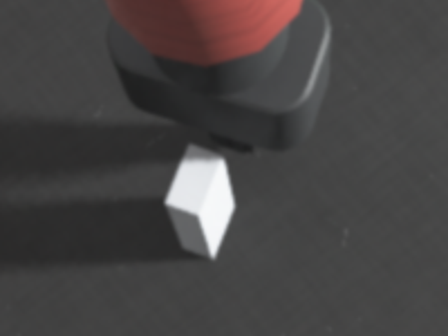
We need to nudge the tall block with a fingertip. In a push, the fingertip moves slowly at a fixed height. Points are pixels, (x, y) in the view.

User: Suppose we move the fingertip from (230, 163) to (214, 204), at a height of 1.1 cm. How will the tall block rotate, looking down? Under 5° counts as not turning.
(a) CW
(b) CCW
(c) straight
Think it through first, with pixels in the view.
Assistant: In the view, it goes mostly down.
The center of mass is at (201, 204). Projected to the push's height, it's at (206, 221).
The push's line passes through the center of mass.
Pushing down, through the center of mass, slides it with almost no turn.
Answer: c
